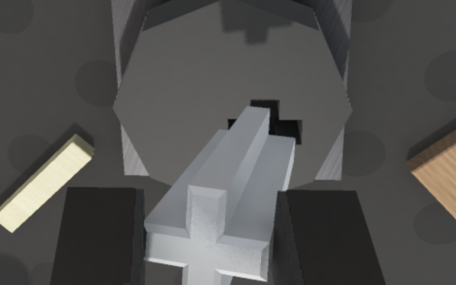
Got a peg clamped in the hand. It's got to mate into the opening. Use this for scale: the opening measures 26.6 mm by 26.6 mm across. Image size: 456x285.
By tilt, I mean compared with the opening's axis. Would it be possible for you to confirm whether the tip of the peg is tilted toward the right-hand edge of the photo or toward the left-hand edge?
It is tilted toward the right-hand edge.
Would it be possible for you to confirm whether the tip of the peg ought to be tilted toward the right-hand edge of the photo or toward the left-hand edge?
It ought to be tilted toward the left-hand edge.
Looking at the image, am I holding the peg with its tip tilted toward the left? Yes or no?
No
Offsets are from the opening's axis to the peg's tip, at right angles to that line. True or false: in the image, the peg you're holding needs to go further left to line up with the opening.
False
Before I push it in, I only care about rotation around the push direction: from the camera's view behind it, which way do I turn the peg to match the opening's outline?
Counterclockwise
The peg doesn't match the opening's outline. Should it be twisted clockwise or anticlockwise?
anticlockwise
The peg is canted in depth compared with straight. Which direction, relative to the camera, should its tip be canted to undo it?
Toward the camera
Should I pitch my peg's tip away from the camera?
No.
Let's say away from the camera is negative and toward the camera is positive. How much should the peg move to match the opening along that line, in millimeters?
-15.8 mm
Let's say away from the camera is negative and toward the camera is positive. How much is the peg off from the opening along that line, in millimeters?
+15.8 mm
